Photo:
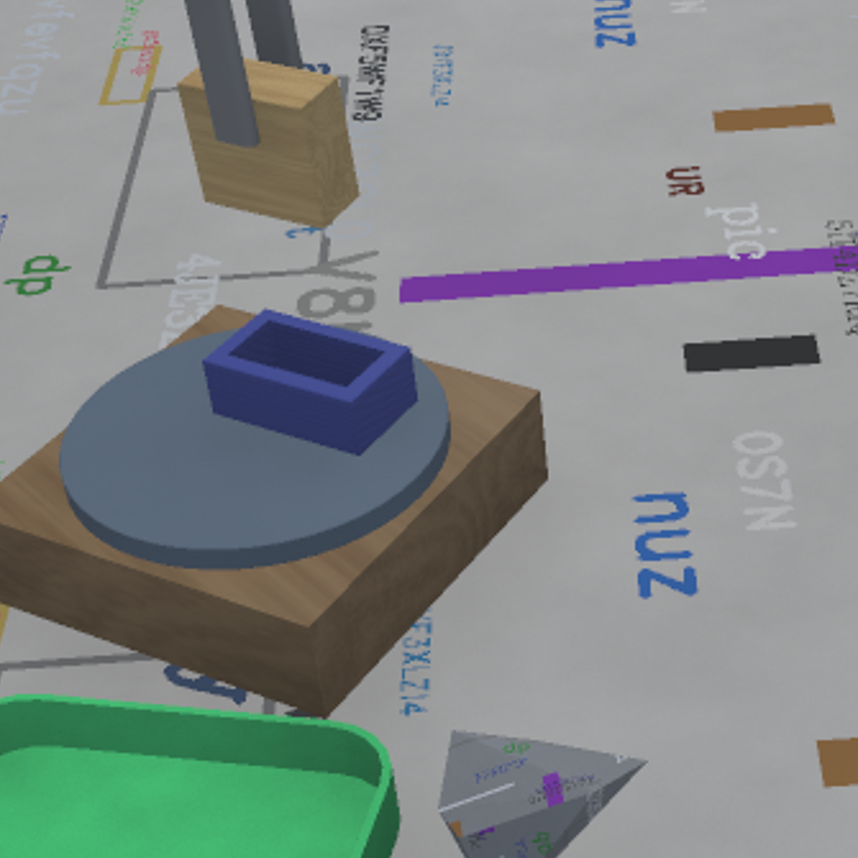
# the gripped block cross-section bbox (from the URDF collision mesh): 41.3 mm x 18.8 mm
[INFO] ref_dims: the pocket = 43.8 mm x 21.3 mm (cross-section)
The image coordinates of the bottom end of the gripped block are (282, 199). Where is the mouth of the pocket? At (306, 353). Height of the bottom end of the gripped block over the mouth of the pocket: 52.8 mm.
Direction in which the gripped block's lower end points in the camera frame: [0.08, 0.75, 0.66]
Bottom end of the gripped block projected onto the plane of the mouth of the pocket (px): (309, 353)
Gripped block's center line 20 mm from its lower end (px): (269, 138)
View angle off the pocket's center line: 57.8°
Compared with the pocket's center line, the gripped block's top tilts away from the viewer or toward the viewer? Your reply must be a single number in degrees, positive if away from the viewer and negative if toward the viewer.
-2.1
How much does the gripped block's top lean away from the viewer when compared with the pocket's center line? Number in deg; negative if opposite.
-2.1
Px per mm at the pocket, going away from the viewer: 1.8
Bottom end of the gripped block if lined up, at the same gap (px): (279, 199)
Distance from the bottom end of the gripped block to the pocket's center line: 1.1 mm
